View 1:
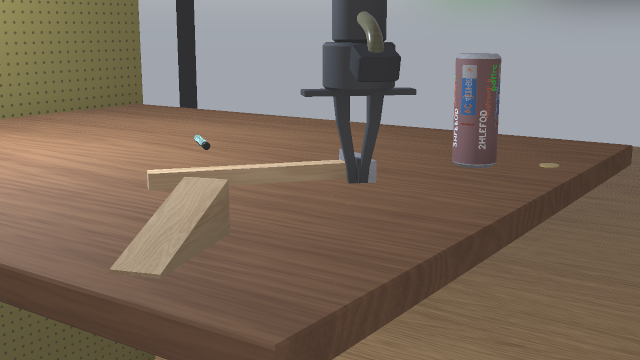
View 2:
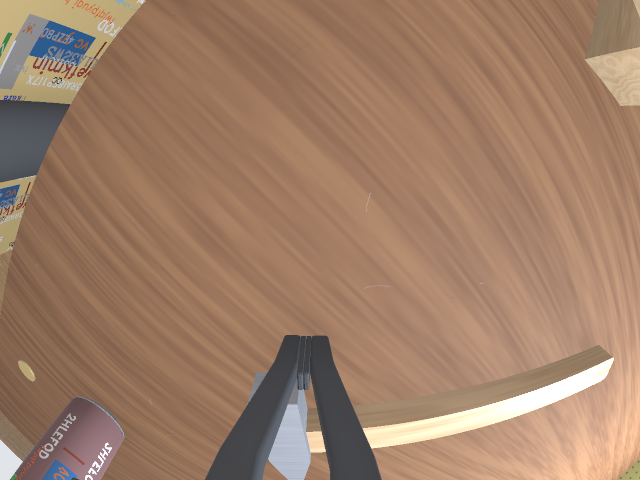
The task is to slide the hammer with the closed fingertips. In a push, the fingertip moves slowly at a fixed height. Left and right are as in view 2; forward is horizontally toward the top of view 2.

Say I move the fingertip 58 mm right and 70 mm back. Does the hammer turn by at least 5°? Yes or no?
Yes

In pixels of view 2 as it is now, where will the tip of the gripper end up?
(406, 430)
